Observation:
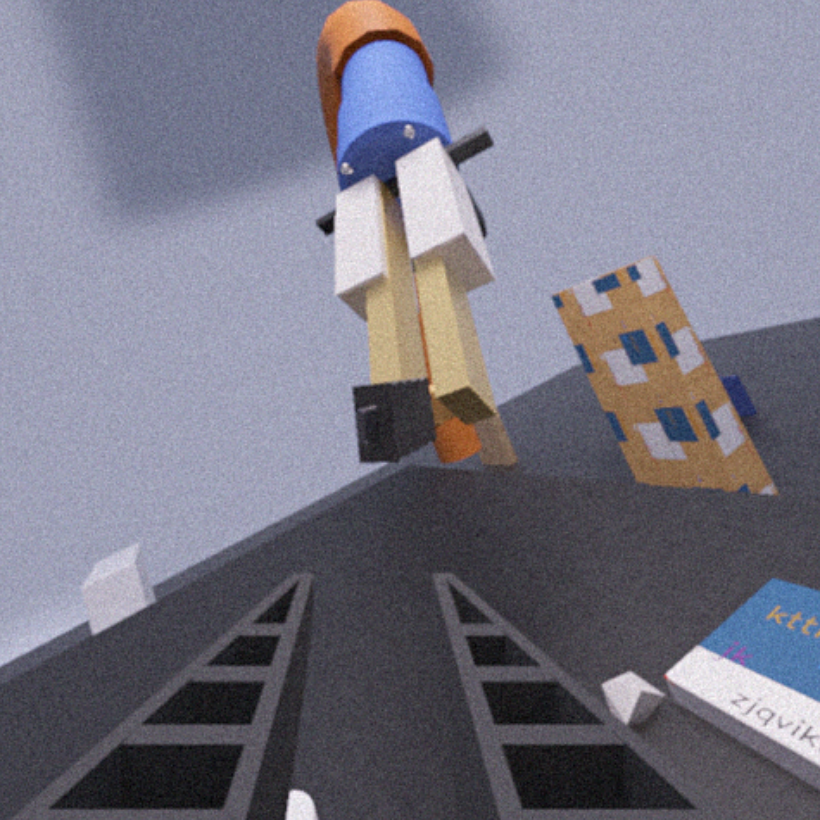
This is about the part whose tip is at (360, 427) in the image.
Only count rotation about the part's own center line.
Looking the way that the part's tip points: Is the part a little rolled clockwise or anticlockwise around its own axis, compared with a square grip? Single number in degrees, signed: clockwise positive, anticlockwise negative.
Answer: -13

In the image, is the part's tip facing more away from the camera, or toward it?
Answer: toward

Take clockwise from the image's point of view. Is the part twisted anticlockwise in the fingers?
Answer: no

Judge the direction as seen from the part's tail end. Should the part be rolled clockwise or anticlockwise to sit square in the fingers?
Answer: clockwise

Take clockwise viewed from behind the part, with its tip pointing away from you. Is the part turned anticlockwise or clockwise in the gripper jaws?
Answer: anticlockwise
